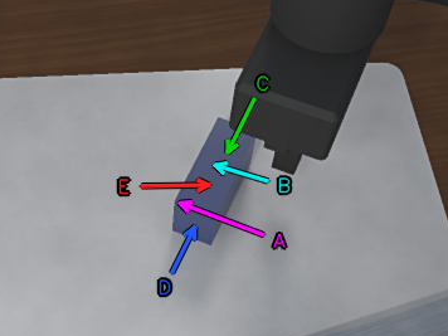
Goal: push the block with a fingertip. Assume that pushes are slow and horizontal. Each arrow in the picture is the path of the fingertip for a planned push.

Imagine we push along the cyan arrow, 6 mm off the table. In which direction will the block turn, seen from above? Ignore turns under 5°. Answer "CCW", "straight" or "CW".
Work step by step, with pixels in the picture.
The push goes from (267, 181) to (215, 165).
In the picture, it goes mostly left.
The center of mass is at (214, 180). Projected to the push's height, it's at (213, 191).
The push's line passes above the center of mass.
Pushing left, above the center of mass, turns it counterclockwise.
Answer: CCW
